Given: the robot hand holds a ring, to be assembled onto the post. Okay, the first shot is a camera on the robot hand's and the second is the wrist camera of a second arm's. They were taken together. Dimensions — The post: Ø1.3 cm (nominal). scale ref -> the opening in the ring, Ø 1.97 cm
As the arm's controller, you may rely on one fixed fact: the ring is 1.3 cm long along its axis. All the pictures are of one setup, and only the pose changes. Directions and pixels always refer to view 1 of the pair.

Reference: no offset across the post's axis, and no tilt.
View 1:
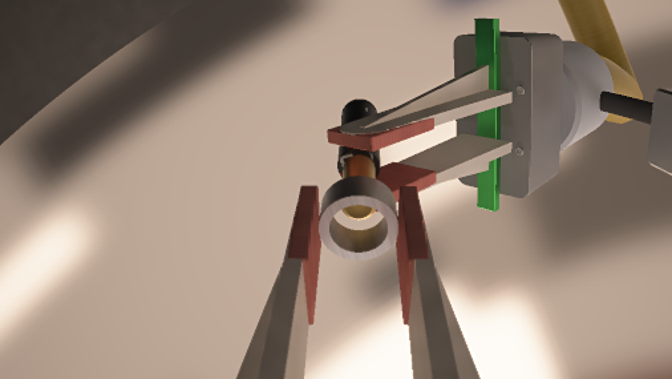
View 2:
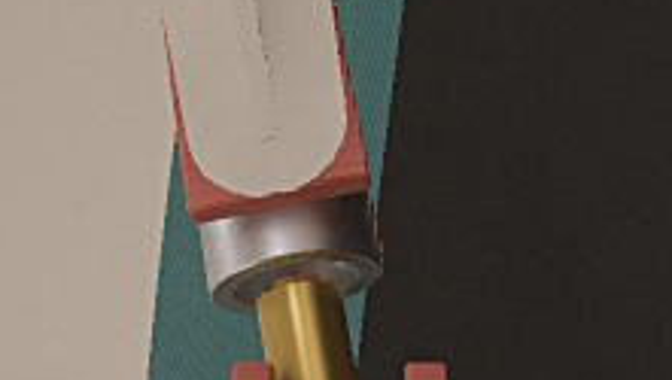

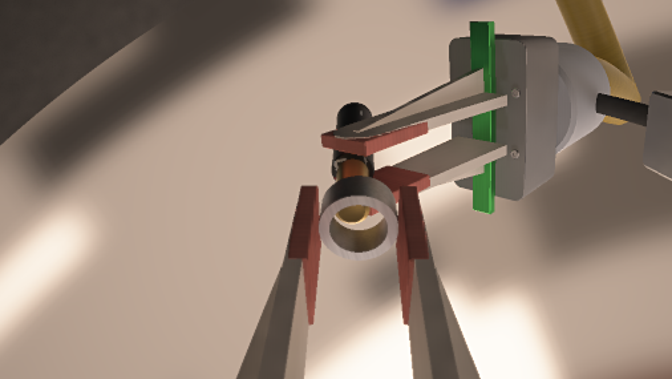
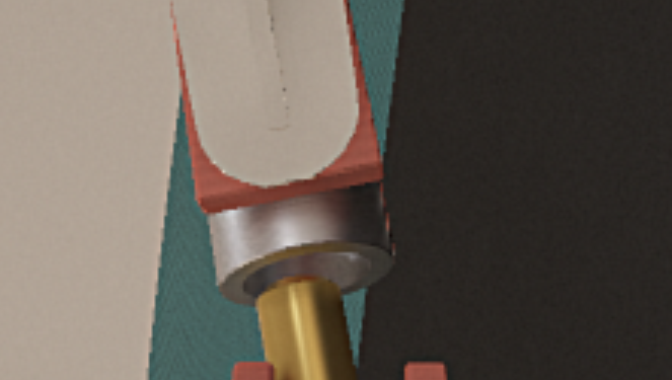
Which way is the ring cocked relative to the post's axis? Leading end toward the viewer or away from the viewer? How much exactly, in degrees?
0°
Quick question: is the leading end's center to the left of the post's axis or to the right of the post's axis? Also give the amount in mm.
3 mm right
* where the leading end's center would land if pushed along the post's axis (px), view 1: (358,207)
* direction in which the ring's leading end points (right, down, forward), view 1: [-0.03, -0.57, 0.82]
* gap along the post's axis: 0 mm
